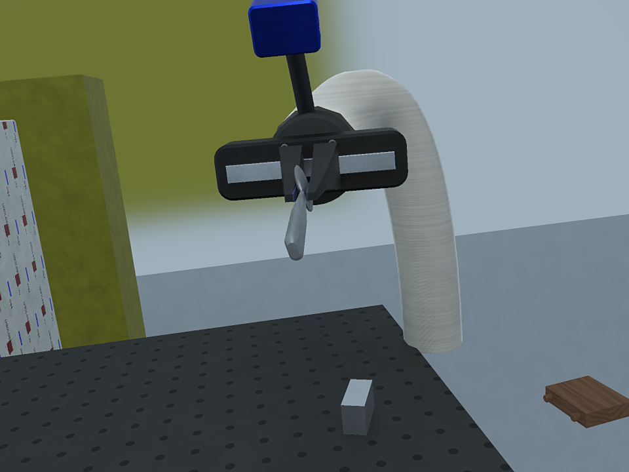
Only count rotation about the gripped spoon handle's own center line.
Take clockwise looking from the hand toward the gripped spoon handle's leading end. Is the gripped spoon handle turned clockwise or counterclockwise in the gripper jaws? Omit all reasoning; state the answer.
clockwise
